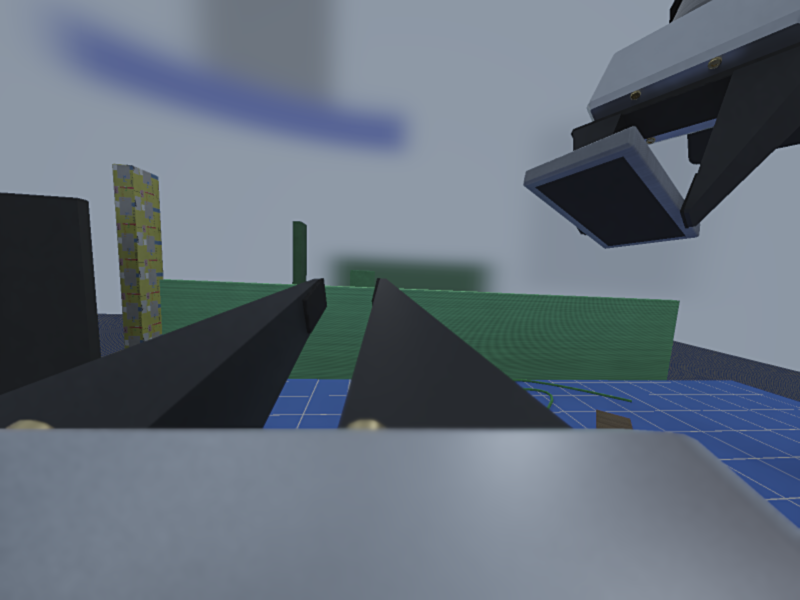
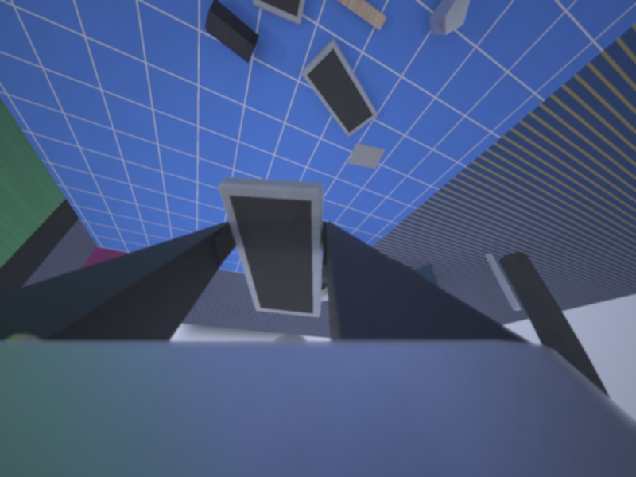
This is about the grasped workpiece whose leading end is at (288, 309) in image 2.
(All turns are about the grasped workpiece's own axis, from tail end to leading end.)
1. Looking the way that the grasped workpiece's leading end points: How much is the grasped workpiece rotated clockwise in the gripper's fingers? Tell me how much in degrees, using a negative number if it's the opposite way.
7

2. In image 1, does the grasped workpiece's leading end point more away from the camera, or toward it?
toward

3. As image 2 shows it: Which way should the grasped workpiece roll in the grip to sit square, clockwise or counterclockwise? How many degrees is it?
counterclockwise, 7°
